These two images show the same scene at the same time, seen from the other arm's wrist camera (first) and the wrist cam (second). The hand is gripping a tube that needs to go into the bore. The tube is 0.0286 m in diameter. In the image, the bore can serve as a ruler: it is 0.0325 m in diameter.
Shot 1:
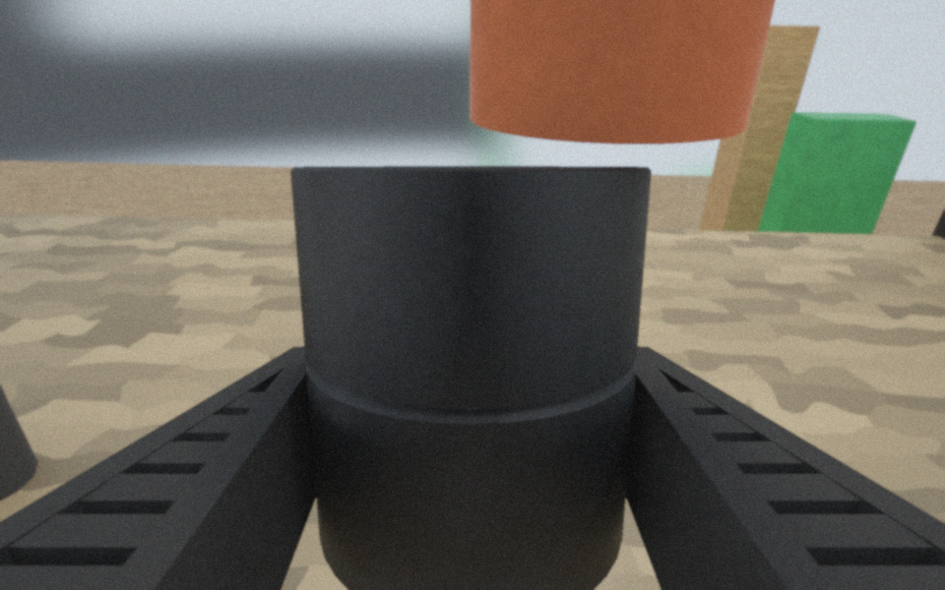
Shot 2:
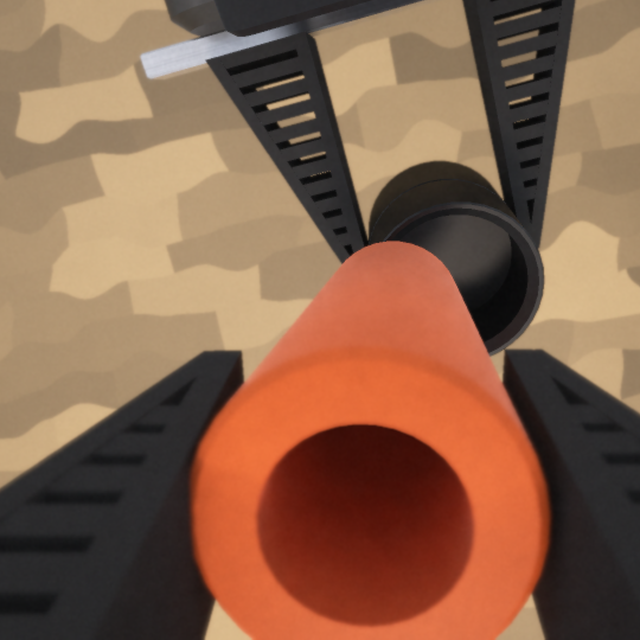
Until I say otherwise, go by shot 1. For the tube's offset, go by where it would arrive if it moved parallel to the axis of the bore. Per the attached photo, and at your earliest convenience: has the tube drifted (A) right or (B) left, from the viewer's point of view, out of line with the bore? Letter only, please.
A
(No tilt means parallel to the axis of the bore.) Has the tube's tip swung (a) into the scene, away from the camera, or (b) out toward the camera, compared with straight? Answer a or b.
a
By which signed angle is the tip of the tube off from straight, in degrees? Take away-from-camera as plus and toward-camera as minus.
+13.5°
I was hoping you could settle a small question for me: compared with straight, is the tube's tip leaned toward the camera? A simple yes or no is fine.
No
